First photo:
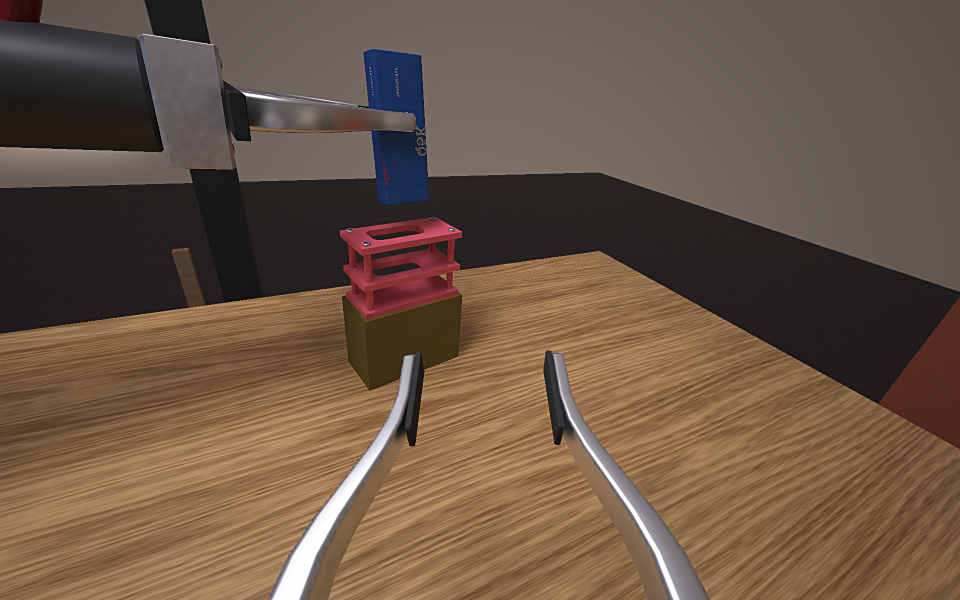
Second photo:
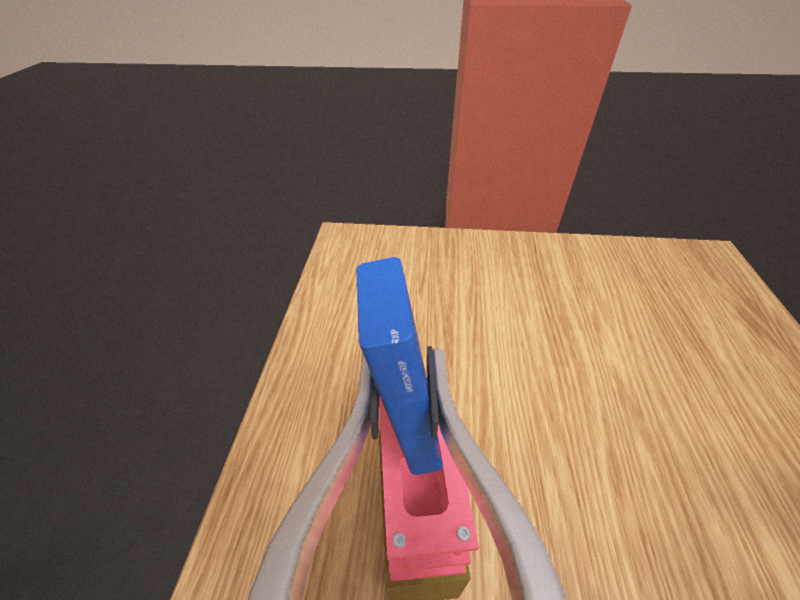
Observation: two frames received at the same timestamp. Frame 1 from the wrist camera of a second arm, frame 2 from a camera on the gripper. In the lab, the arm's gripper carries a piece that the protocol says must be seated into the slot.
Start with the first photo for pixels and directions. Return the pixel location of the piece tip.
(404, 201)

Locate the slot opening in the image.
(396, 232)

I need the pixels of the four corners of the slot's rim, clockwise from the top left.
(363, 231), (413, 224), (427, 232), (375, 241)

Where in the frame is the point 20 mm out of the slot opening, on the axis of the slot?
(395, 204)

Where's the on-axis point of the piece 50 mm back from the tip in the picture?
(398, 123)

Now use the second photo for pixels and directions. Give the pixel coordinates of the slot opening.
(422, 469)

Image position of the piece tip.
(421, 434)

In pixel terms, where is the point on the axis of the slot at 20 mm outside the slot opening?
(423, 451)

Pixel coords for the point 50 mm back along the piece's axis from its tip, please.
(403, 373)

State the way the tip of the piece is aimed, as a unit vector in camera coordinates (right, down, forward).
[0.17, 0.69, 0.70]

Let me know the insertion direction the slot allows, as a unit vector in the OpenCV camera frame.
[0.01, 0.70, 0.71]

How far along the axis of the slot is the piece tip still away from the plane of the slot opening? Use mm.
21.3 mm

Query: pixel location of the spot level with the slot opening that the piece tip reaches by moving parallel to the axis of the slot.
(420, 454)

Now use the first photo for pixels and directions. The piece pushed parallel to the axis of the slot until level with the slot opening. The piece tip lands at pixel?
(404, 230)

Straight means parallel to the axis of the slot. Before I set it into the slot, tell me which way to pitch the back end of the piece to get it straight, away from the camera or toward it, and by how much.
Toward the camera by 8°

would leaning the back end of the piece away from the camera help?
no

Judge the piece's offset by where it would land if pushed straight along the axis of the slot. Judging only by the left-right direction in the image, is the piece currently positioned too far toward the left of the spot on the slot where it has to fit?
No

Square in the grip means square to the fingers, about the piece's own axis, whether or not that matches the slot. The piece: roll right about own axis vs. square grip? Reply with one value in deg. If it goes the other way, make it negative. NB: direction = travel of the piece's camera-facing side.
6

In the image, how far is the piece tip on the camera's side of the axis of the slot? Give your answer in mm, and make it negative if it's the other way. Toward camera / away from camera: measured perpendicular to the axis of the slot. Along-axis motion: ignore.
-3.1

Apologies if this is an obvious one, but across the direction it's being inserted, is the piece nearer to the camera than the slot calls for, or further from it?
further

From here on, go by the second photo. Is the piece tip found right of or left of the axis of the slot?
left

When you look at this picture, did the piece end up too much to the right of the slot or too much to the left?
left

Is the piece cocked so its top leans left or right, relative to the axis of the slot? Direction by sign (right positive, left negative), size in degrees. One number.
-9

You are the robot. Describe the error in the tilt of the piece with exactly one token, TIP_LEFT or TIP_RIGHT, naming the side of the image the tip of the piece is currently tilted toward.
TIP_RIGHT
